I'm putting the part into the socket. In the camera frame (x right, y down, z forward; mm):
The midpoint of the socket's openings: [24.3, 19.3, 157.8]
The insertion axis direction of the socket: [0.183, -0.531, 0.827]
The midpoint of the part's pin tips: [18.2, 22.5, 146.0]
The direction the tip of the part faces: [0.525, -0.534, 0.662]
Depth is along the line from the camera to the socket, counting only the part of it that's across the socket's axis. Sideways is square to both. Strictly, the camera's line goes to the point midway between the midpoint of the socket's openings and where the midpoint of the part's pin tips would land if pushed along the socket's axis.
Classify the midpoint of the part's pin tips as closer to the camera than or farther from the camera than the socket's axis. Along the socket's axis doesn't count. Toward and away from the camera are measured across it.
Closer
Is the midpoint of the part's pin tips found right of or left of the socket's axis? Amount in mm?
4 mm left
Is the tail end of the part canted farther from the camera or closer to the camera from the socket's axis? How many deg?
6 deg farther
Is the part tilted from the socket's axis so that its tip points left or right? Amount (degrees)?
21 deg right
